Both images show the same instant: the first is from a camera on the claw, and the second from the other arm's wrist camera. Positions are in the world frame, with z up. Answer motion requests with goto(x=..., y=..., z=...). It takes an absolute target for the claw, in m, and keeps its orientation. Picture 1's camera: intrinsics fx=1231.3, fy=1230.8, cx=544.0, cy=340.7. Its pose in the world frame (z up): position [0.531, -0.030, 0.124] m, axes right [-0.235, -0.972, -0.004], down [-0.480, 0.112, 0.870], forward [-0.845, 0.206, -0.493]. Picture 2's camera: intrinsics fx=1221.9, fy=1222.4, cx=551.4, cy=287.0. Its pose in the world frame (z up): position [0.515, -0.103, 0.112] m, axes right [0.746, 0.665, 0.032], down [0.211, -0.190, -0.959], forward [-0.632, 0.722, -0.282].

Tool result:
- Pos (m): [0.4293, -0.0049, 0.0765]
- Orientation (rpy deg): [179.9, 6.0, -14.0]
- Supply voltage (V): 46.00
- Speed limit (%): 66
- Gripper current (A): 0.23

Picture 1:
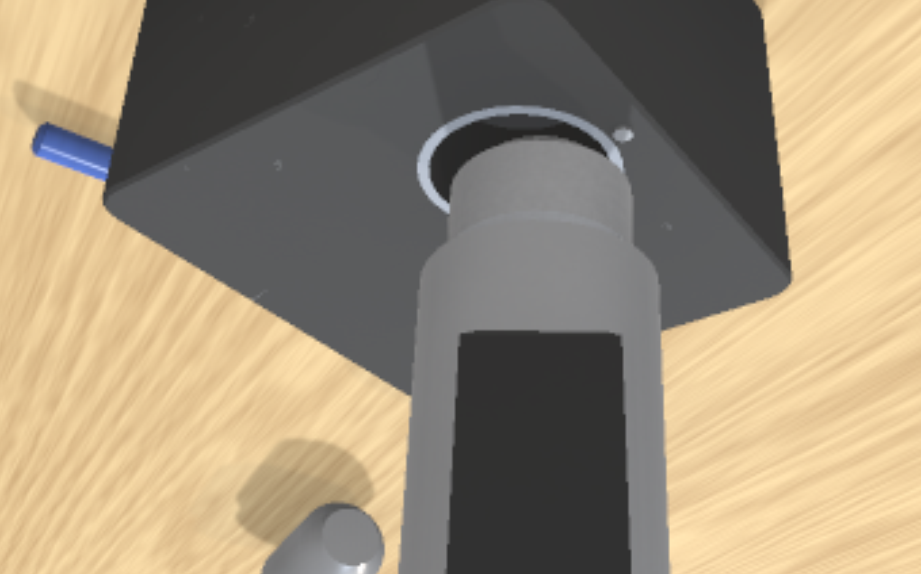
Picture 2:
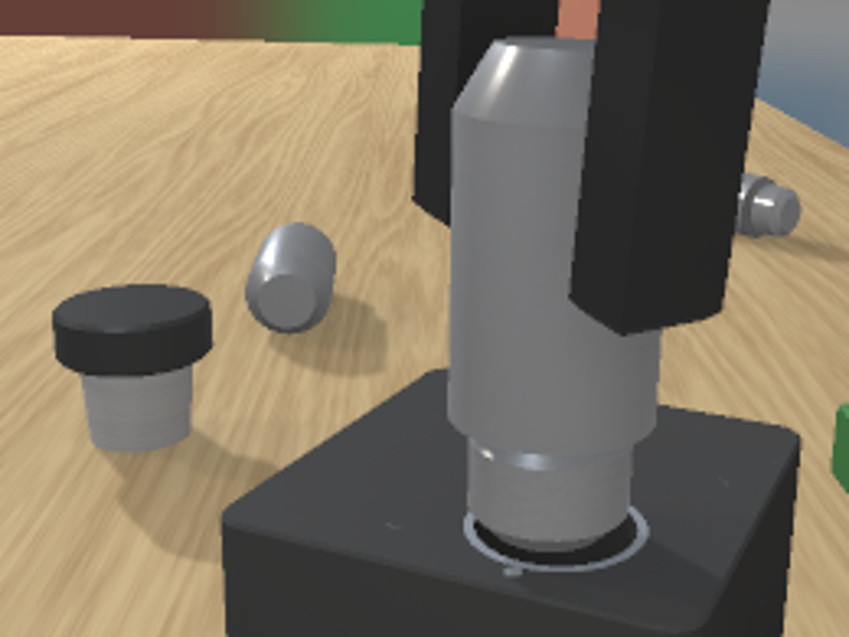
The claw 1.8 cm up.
goto(x=0.4293, y=-0.0049, z=0.0945)

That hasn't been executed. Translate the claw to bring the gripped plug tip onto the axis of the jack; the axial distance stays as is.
goto(x=0.4284, y=-0.0024, z=0.0765)
